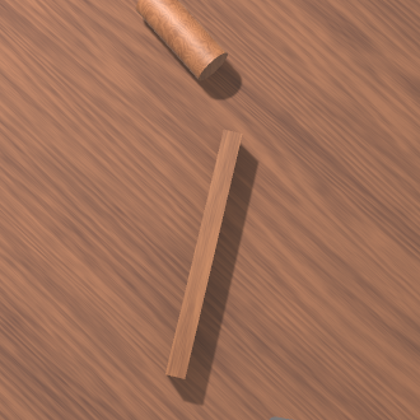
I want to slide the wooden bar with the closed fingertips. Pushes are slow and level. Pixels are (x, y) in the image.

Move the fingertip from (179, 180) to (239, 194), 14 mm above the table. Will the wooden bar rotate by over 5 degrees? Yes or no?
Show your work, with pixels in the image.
In the image, it goes mostly right.
The center of mass is at (204, 253).
The push's line passes above the center of mass.
Pushing right, above the center of mass, turns it clockwise.
Answer: Yes
